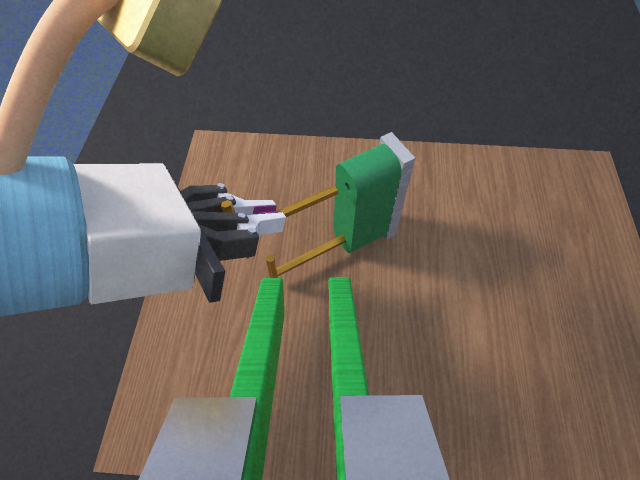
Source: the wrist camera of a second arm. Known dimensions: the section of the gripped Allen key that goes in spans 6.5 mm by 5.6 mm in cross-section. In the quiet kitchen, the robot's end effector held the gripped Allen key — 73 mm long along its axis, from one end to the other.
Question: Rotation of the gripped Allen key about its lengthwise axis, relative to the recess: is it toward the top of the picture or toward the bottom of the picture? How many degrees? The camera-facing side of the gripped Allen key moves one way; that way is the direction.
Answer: Can't tell exactly from this view: probably between 28 deg up and 19 deg down. I'd look again from closer, or from another side.

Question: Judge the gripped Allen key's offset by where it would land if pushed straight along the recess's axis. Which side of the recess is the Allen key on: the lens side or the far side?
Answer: the lens side
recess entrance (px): [347, 187]
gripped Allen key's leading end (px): [336, 189]
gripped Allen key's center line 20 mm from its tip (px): [308, 201]
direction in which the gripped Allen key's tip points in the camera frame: [0.88, -0.41, 0.25]
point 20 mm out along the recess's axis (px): [321, 199]
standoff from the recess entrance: 9.5 mm
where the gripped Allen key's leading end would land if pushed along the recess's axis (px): [348, 183]
